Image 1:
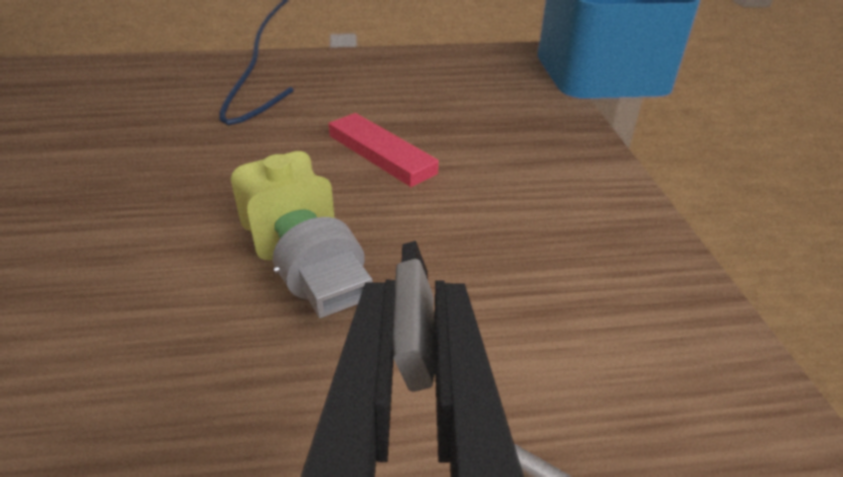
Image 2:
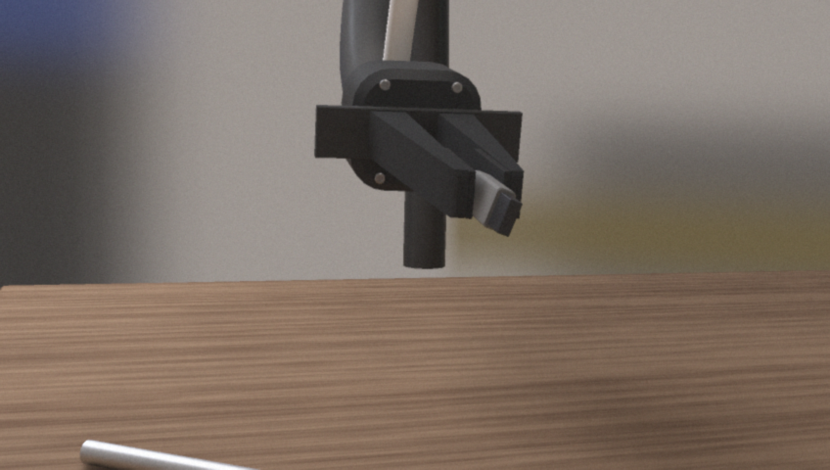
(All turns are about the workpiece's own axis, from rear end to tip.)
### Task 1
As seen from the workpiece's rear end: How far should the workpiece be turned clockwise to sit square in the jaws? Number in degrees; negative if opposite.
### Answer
19

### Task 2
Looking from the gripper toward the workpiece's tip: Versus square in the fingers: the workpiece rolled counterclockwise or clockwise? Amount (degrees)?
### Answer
19° counterclockwise

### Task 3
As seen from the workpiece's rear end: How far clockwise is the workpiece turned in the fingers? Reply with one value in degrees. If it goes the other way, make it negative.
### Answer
-19
